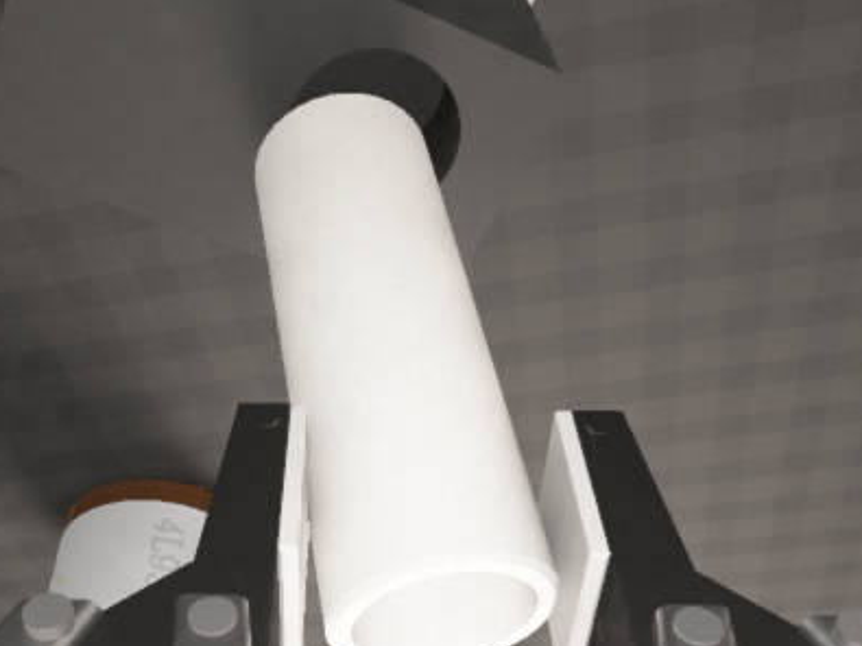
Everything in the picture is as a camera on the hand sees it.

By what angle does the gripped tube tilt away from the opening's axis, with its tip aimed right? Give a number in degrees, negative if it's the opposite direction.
-6
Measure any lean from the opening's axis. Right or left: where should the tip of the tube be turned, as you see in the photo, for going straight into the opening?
right
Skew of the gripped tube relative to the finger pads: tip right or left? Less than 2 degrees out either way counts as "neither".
left
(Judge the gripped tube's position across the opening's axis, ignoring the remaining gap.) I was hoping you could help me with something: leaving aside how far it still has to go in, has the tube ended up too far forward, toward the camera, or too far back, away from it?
back
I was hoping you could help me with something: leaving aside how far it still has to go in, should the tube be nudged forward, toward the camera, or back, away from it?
forward
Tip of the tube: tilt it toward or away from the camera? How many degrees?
Away, 12°
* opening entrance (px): (374, 136)
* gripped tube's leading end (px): (341, 170)
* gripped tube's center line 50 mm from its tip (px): (394, 402)
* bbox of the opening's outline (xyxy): [287, 48, 460, 214]
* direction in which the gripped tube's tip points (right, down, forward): [-0.15, -0.81, 0.56]
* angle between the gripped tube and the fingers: 19 degrees
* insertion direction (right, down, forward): [-0.04, -0.69, 0.72]
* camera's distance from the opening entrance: 18.2 cm
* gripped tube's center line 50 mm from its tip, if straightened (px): (353, 350)
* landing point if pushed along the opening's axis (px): (340, 153)
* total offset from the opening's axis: 6.4 mm
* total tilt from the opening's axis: 13 degrees
